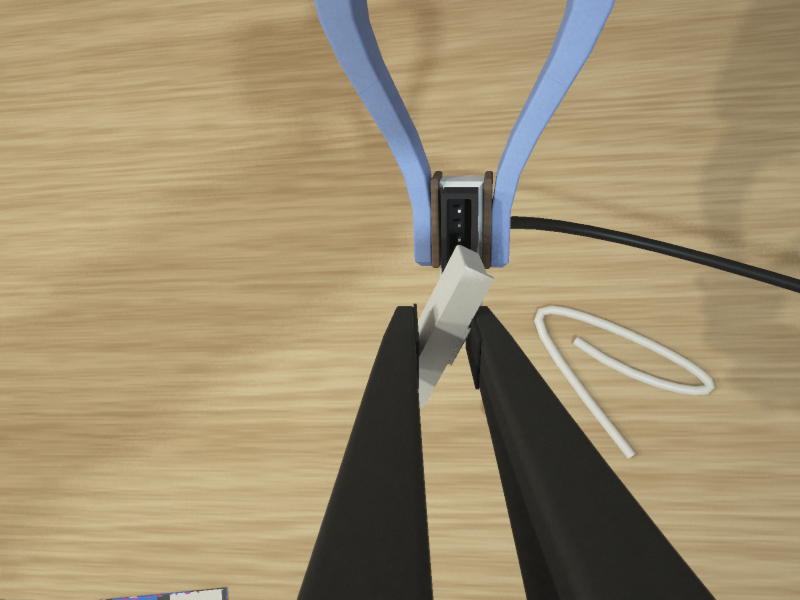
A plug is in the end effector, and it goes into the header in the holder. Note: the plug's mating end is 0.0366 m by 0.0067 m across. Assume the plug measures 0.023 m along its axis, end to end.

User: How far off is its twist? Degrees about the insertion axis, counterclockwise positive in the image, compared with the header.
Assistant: -26.7
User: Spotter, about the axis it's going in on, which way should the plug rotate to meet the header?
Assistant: Counterclockwise
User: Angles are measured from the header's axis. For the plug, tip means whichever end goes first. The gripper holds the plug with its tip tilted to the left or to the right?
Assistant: The tip is tilted to the left.
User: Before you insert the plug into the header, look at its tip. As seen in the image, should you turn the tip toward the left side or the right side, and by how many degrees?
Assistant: The right side, 9.2 degrees
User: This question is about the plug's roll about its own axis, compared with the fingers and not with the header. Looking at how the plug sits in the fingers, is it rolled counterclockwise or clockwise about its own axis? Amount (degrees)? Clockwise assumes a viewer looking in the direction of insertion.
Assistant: 25.0° clockwise
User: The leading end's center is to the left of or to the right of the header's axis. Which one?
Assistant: left
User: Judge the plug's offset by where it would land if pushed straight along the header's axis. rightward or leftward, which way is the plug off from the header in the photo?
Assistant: leftward
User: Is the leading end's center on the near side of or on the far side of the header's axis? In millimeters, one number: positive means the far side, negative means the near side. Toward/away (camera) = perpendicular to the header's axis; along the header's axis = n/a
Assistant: 11
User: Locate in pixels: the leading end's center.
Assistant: (438,306)
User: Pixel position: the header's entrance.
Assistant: (458,263)
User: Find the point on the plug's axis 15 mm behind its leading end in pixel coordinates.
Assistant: (442,327)
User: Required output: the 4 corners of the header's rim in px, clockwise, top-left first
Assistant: (446,198), (471,199), (470,323), (446,322)
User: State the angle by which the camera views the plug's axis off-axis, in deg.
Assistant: 21.6
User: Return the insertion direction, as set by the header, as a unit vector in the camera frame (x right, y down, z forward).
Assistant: [0.16, -0.35, 0.92]
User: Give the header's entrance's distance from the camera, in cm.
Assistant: 17.2 cm
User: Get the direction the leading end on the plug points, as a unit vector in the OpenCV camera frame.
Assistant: [0.00, -0.35, 0.94]
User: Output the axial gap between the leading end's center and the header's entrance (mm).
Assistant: 9
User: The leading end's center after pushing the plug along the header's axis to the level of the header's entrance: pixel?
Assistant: (441,295)
